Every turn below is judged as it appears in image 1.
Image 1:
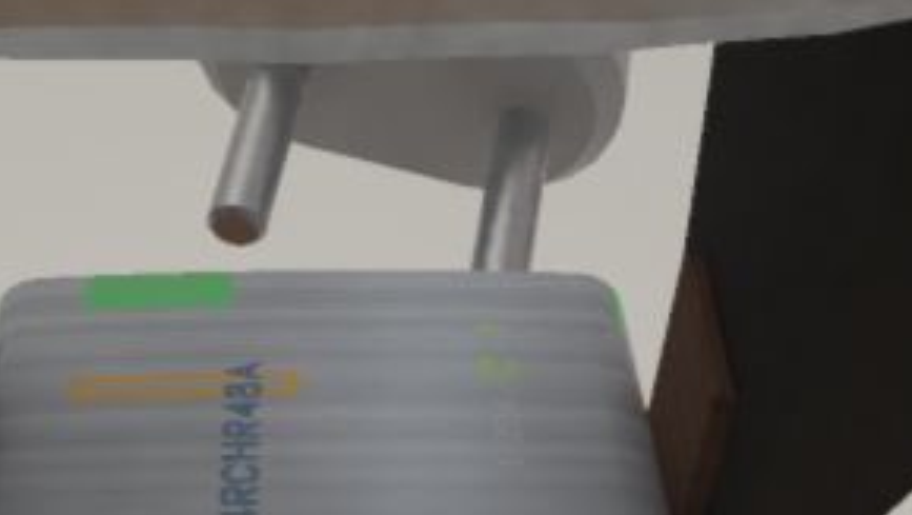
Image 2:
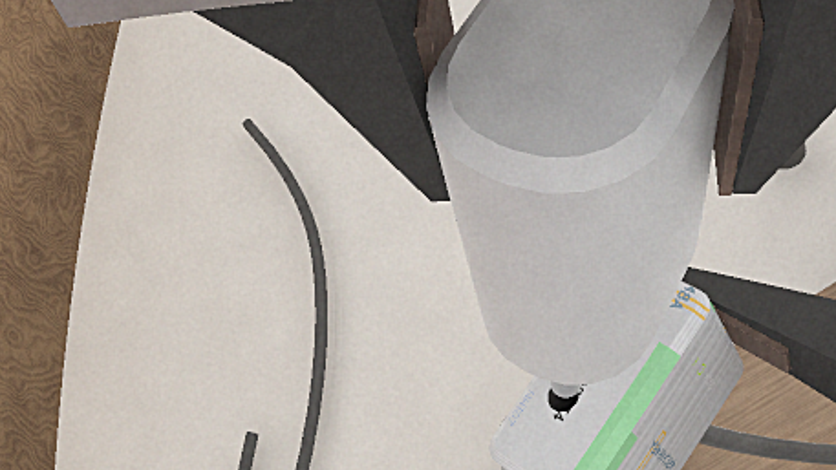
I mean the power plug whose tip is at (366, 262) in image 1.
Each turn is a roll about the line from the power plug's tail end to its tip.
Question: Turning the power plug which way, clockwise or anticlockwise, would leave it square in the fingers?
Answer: clockwise
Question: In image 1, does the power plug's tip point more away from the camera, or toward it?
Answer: toward
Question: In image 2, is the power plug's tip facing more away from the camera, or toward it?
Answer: away
